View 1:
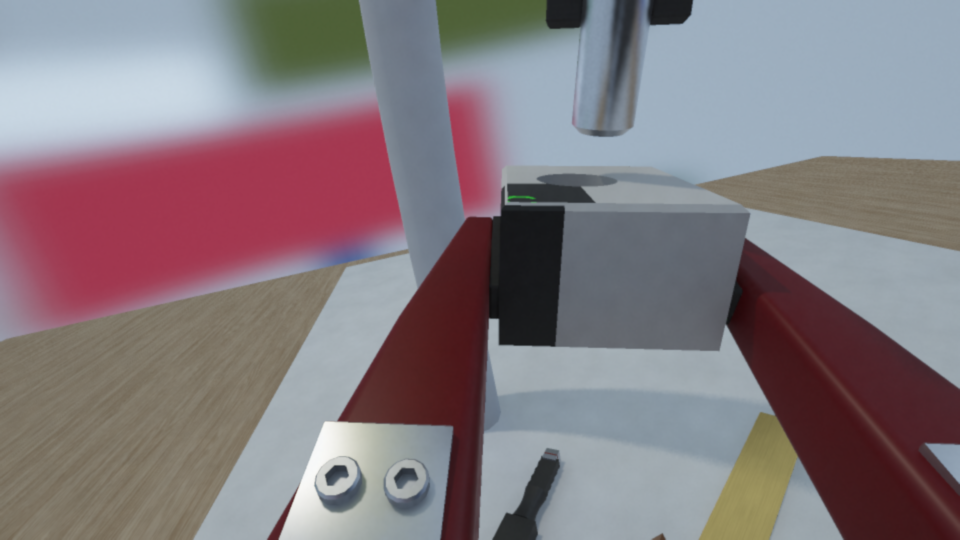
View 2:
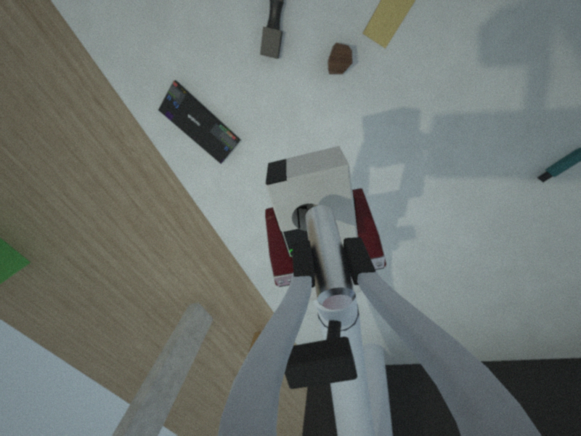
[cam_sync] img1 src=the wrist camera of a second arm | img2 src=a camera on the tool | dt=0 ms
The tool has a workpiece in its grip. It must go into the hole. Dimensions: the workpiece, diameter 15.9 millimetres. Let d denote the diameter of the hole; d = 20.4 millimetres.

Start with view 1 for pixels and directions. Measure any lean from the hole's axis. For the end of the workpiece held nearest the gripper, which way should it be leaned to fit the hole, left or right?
left

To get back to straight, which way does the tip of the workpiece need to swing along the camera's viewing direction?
Toward the camera

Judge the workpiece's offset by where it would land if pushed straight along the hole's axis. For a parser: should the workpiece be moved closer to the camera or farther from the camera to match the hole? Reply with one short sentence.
It should be moved closer to the camera.

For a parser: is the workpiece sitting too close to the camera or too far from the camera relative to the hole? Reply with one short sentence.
It is too far from the camera.
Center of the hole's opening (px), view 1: [576, 179]
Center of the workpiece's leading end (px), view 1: [601, 131]
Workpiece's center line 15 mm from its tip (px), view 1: [609, 69]
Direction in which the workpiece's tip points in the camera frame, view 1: [0.01, 0.87, 0.49]
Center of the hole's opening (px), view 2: [308, 217]
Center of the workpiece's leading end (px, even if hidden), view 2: [319, 214]
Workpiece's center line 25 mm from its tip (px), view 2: [326, 248]
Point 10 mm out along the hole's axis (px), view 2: [309, 227]
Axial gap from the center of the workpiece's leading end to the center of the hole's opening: 11.2 mm
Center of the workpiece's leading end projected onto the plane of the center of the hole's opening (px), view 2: [317, 203]
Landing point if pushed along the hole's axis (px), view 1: [597, 174]
